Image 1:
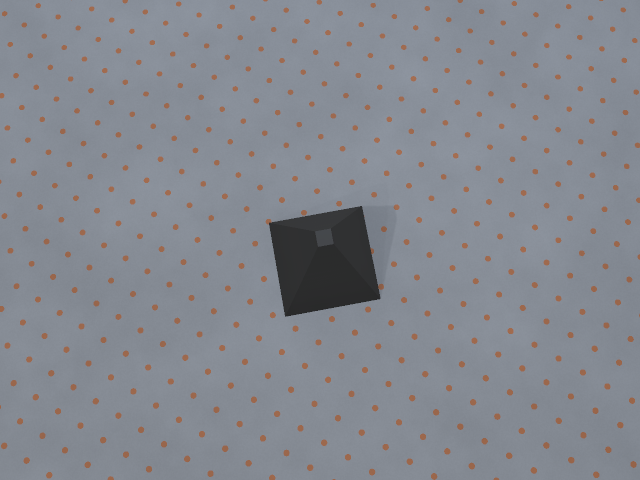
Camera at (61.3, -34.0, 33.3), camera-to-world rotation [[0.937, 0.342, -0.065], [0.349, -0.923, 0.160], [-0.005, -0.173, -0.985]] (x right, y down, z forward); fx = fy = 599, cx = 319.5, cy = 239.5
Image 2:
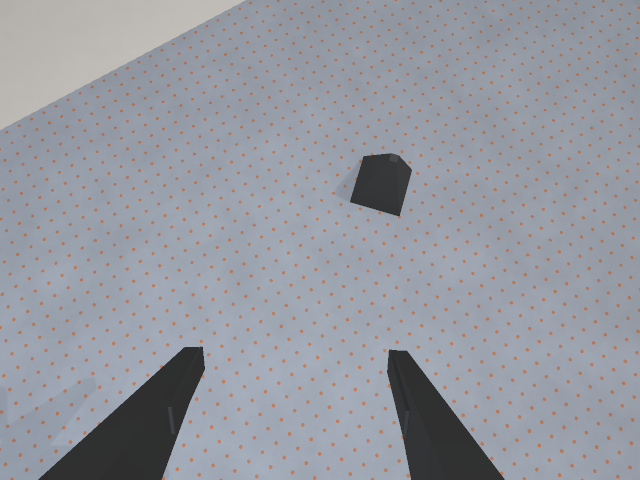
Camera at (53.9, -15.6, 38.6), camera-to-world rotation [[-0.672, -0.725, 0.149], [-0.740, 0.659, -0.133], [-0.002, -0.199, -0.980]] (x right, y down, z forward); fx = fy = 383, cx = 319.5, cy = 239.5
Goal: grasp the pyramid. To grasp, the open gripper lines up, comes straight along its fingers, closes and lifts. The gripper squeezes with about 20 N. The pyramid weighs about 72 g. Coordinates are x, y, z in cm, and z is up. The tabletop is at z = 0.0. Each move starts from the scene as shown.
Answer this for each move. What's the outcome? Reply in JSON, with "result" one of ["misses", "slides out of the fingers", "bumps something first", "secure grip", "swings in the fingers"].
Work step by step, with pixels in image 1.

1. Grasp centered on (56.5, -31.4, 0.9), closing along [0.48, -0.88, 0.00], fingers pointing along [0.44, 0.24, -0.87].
Open fingertips: (249, 201) and (266, 338)
Their height above the table: 0.9 cm
Way in: clear.
Between the pads: nothing. They close 1.0 cm short of it.
Answer: {"result": "misses"}

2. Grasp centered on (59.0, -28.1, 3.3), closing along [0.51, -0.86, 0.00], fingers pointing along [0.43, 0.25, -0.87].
Open fingertips: (309, 149) and (334, 293)
Their height above the table: 3.3 cm
Way in: clear.
The fingers overlap it by 2.8 cm from their tips.
Width at the pads: 3.3 cm
Once gripped, the pads press on it about 20° from head-on.
Weight: about 72 g
Center of mass: (324, 255)
The pads can hold that.
Answer: {"result": "secure grip"}

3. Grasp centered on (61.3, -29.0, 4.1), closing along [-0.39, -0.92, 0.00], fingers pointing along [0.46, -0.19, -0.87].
Open fingertips: (305, 304) and (409, 193)
Their height above the table: 4.1 cm
Way in: clear.
The fingers overlap it by 3.5 cm from their tips.
They meet a corner or a slope.
That's too steep for friction to hold.
Answer: {"result": "slides out of the fingers"}

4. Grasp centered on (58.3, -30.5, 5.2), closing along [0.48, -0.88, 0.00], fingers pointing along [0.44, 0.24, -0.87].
Open fingertips: (281, 176) and (302, 332)
Their height above the table: 5.2 cm
Way in: clear.
Between the pads: nothing. They close 0.2 cm short of it.
Answer: {"result": "misses"}

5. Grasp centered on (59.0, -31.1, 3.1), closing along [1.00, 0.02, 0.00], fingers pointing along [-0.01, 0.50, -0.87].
Open fingertips: (231, 251) and (372, 301)
Their height above the table: 3.1 cm
Way in: clear.
The fingers overlap it by 1.2 cm from their tips.
They meet a corner or a slope.
That's too steep for friction to hold.
Answer: {"result": "slides out of the fingers"}

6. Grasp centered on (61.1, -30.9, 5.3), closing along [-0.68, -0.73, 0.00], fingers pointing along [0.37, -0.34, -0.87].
Open fingertips: (269, 317) and (414, 244)
Their height above the table: 5.3 cm
Way in: clear.
The fingers overlap it by 2.5 cm from their tips.
They meet a corner or a slope.
That's too steep for friction to hold.
Answer: {"result": "slides out of the fingers"}
